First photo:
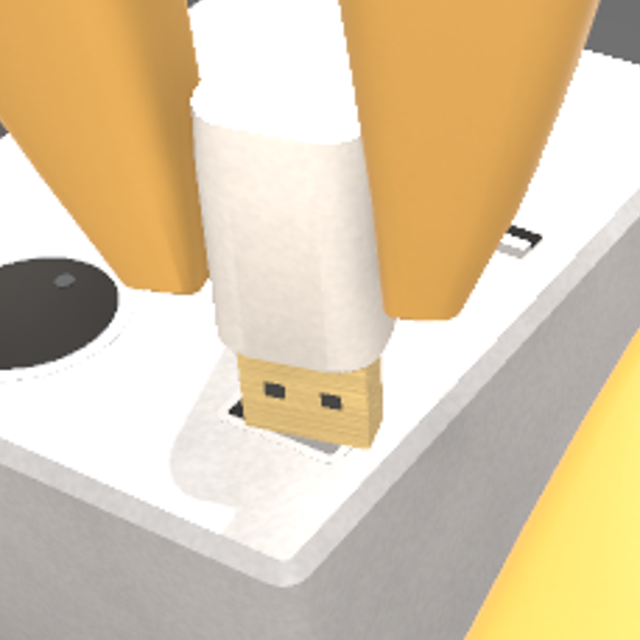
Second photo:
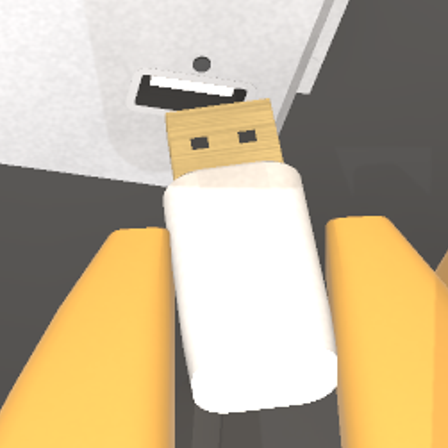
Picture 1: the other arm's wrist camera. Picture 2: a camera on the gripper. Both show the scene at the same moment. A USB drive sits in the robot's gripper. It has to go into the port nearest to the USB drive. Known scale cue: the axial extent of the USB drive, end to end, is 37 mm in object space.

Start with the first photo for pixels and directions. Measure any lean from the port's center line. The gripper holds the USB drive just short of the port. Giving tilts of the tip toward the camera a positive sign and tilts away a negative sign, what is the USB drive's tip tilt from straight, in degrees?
-4°
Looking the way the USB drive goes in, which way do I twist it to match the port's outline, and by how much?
Clockwise, 17°
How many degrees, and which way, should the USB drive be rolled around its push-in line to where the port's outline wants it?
17° clockwise.
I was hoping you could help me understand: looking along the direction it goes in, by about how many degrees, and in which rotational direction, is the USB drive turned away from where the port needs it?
17° counterclockwise
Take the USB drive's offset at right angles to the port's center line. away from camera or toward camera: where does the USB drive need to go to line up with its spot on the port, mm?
away from camera, 3 mm
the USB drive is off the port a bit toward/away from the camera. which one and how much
toward, 3 mm
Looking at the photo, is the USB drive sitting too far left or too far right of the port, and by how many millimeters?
Too far right, 2 mm
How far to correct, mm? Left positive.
2 mm
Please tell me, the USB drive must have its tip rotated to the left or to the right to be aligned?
To the right.
